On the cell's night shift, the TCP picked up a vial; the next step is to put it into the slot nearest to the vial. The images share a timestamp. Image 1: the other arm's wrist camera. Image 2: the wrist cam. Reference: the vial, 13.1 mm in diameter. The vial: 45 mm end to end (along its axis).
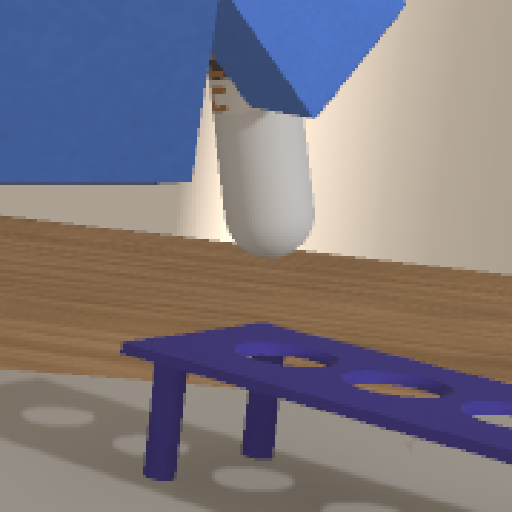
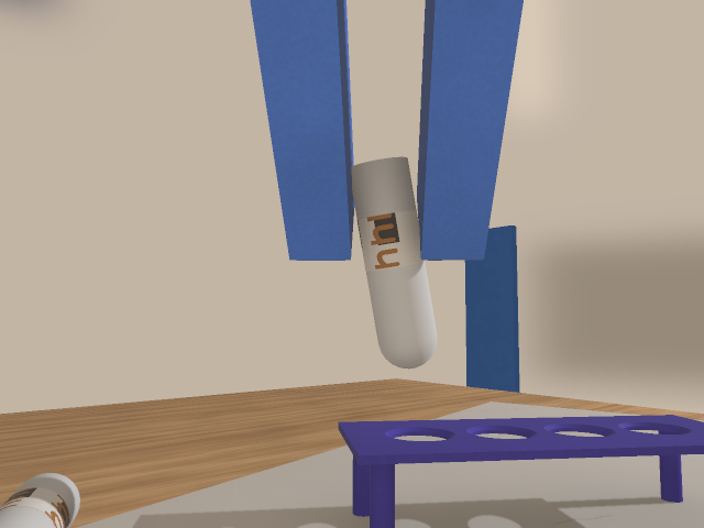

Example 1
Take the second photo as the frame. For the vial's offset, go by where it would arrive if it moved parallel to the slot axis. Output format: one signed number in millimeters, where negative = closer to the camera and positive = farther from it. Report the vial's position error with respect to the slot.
-3.2

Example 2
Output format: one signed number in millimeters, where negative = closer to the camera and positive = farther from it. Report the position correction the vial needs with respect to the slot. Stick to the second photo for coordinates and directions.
3.2

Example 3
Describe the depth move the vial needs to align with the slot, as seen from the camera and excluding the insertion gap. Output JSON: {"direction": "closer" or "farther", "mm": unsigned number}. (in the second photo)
{"direction": "farther", "mm": 3.2}

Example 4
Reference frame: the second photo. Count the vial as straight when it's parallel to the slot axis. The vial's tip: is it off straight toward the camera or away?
Away, by 8.5°.

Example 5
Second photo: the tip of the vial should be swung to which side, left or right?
left

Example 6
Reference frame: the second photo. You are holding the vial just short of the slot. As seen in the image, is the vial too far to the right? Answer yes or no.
No

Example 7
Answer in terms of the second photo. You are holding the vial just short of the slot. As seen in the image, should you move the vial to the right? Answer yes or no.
Yes
